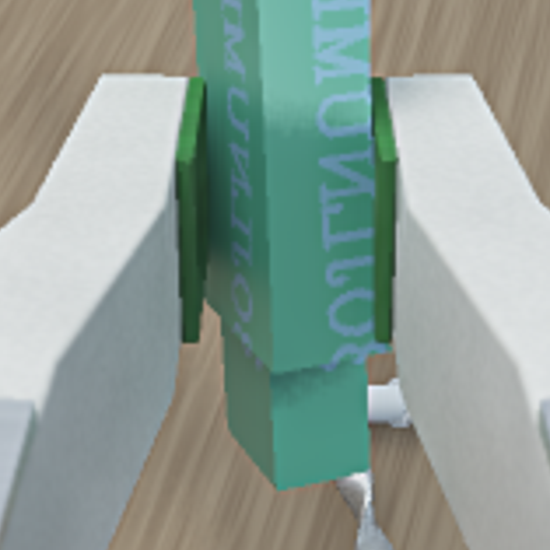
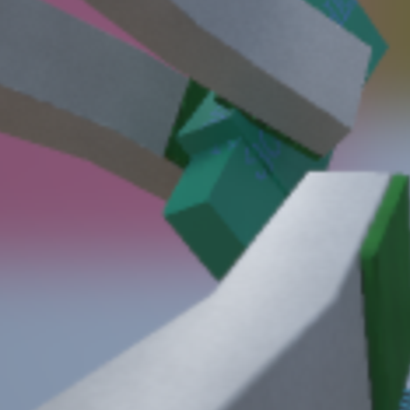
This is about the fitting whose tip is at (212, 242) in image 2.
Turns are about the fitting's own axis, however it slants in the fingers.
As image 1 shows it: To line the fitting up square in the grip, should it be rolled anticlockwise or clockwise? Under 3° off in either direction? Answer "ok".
clockwise
